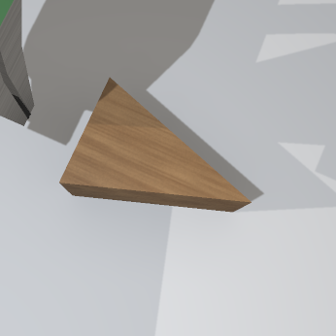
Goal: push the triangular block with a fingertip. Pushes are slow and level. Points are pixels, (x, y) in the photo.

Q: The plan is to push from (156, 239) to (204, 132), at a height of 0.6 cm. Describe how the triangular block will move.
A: It slides, and turns counterclockwise by about 55° (seen from above).
